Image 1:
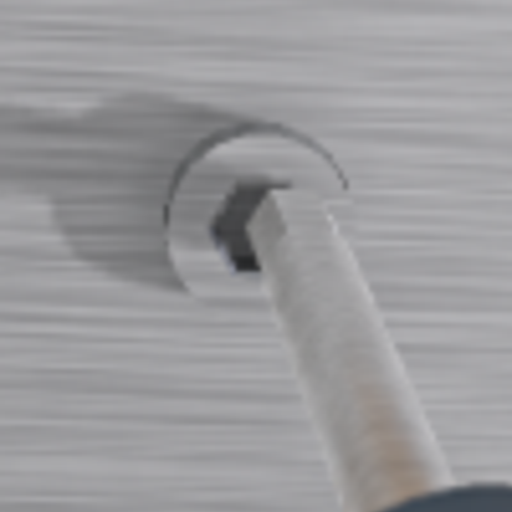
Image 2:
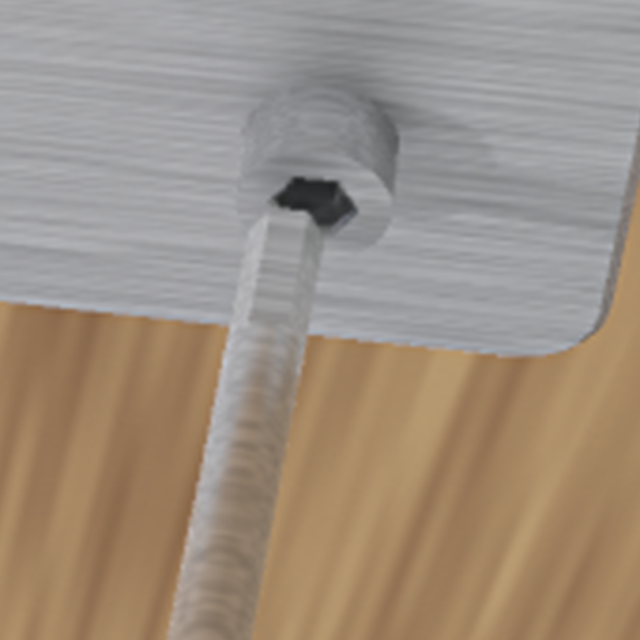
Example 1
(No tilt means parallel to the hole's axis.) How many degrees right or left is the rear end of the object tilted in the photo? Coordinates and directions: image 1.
3° right.
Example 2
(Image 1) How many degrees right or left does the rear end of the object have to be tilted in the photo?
3° left.
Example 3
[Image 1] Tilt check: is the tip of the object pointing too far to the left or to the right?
left
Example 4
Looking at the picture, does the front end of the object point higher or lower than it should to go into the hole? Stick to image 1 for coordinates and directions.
higher
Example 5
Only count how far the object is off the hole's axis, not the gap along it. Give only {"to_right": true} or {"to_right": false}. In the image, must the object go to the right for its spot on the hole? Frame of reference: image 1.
{"to_right": false}
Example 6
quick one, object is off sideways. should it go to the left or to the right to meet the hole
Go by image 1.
to the left
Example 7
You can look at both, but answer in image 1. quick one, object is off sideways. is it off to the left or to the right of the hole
to the right
